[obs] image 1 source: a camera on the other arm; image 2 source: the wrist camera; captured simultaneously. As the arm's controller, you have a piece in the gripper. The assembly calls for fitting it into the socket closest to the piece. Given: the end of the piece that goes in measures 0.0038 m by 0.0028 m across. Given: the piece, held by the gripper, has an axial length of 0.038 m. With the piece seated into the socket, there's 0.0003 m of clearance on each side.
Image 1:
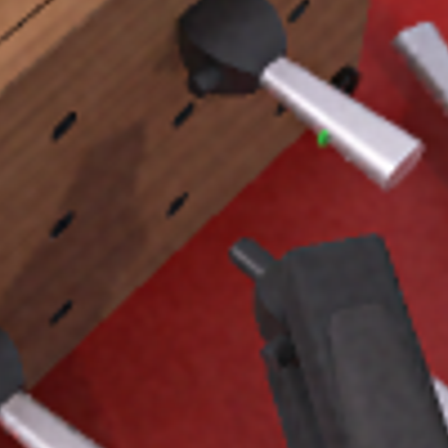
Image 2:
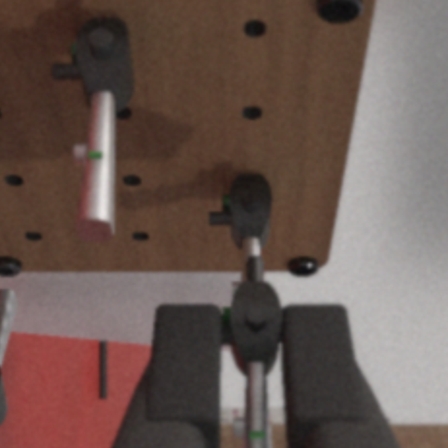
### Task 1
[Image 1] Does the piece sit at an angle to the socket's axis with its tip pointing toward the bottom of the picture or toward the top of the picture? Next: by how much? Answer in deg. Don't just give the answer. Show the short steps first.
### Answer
Tip at (236, 246)
10 mm back along its center line: (300, 299)
If it were straight, that would be at (303, 297)
The difference has a component of 3.5 px toward the bottom of the picture
At about 8.82 px/mm, that's 3.5 / 8.82 = 0.4 mm
Its rear end leans asin(0.4 / 10) = 2° that way, so its tip points toward the top of the picture
=> Up, 2°
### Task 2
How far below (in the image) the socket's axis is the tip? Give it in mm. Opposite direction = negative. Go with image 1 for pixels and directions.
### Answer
-1.1
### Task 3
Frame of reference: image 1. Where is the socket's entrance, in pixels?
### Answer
(63, 126)
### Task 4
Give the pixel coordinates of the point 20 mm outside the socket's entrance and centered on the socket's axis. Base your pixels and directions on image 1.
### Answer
(190, 223)
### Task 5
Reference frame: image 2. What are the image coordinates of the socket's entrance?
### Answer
(252, 113)
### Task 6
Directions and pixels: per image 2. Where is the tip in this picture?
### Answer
(254, 258)
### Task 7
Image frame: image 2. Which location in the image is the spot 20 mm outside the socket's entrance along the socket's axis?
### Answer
(253, 220)
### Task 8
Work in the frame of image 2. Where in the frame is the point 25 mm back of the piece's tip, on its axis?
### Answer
(256, 415)
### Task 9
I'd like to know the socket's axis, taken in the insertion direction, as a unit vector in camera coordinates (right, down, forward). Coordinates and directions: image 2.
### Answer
[0.00, -0.86, 0.51]
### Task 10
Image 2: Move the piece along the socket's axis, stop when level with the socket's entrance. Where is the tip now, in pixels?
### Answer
(252, 116)
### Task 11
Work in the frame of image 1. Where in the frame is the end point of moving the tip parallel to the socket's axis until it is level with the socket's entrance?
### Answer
(70, 119)
